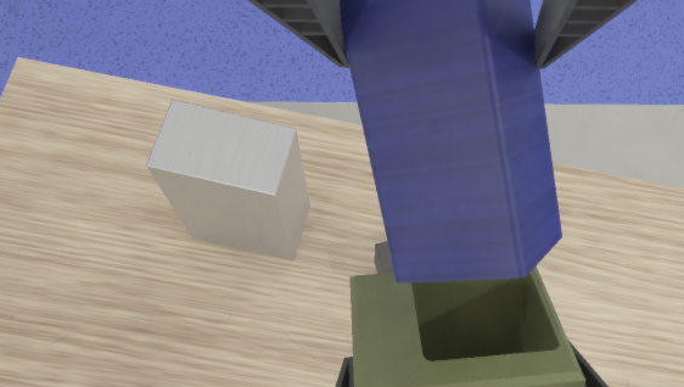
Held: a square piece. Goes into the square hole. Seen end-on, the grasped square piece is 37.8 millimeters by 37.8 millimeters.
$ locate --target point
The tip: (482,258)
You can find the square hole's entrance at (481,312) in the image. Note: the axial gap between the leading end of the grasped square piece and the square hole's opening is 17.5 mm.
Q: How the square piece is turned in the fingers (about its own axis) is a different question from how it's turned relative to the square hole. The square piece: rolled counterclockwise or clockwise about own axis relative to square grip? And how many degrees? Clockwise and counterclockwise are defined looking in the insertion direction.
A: clockwise, 24.7°

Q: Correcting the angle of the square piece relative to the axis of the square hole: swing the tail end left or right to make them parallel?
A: right

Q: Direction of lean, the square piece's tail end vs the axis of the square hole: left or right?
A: left

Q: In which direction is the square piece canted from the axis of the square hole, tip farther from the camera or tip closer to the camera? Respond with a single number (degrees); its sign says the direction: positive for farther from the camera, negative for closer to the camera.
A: -18.4

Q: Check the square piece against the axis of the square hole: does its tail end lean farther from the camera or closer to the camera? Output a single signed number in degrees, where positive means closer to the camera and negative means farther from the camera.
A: -18.4

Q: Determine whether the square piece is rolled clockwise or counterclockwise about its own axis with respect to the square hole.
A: clockwise

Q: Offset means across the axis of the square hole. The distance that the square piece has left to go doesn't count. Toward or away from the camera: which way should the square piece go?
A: Toward the camera
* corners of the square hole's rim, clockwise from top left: (410,279), (529,270), (561,349), (424,362)
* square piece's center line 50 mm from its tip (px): (450,75)
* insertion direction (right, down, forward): [-0.02, 0.80, 0.59]
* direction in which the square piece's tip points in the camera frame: [0.17, 0.94, 0.30]
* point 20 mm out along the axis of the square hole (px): (484,255)
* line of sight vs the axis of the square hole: 51.4°
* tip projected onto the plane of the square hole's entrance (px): (480,306)
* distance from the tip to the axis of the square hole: 0.0024 m
